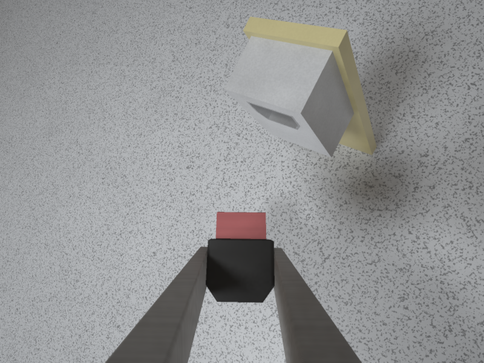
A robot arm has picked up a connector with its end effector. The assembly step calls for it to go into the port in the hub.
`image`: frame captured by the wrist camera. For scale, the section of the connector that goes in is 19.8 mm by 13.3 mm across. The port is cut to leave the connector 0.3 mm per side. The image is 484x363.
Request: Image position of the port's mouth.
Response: x=275, y=116
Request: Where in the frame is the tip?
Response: x=241, y=215
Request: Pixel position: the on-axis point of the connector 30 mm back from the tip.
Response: x=240, y=290
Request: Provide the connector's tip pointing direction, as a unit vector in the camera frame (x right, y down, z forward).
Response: [0.02, -0.95, 0.32]
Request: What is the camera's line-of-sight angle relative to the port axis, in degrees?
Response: 76.6°
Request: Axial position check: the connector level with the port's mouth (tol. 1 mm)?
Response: No
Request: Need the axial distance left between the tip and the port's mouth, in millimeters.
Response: 42.9 mm
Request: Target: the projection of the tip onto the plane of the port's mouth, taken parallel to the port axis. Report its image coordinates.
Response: x=287, y=125
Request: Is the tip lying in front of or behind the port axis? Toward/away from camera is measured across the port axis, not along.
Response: Behind
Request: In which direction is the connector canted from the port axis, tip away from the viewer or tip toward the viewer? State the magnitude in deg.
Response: Away, 20.2°
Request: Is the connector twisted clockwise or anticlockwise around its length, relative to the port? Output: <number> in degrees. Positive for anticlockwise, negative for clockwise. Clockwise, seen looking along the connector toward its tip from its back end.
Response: -26.0
